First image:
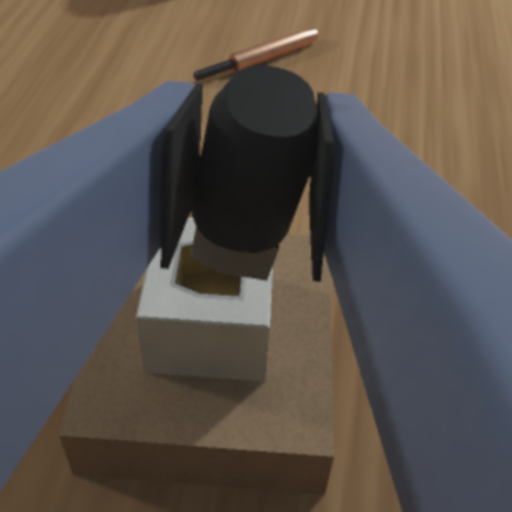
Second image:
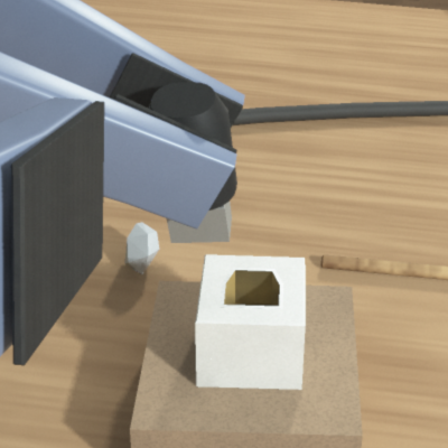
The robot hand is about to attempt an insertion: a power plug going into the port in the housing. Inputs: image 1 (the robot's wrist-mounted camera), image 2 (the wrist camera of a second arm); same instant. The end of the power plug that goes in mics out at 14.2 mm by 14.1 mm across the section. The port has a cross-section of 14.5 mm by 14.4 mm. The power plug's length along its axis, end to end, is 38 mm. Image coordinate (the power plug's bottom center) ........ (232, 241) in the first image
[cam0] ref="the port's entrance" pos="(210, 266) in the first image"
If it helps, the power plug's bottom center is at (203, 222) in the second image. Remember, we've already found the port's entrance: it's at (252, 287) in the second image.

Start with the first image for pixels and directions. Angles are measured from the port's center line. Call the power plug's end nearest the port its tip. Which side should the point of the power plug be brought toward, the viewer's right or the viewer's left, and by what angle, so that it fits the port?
The viewer's right, 8°
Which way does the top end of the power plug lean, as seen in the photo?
Right
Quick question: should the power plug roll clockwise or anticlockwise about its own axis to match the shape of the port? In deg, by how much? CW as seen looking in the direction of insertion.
Anticlockwise, 1 degree
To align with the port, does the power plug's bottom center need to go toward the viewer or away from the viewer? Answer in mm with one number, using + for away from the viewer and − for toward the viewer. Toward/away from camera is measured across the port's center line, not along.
12.9
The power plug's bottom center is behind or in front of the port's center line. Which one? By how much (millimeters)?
In front, 12.9 mm
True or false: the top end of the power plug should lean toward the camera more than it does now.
False
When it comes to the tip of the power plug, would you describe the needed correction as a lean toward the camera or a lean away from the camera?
Toward
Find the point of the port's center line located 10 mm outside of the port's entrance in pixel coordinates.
(209, 238)
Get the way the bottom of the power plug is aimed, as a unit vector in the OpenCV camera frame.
[-0.18, 0.69, 0.70]
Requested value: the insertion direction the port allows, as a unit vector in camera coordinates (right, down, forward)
[-0.03, 0.77, 0.64]
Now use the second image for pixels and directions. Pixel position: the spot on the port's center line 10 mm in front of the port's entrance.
(253, 257)
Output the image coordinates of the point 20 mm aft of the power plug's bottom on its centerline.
(193, 161)
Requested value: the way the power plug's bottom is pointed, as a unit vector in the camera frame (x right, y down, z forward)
[0.05, 0.77, 0.63]
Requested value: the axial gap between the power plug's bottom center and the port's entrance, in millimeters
24.9 mm
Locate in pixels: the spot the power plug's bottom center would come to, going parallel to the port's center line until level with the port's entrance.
(204, 300)
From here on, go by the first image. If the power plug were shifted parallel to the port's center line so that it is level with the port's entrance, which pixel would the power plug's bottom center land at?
(231, 317)
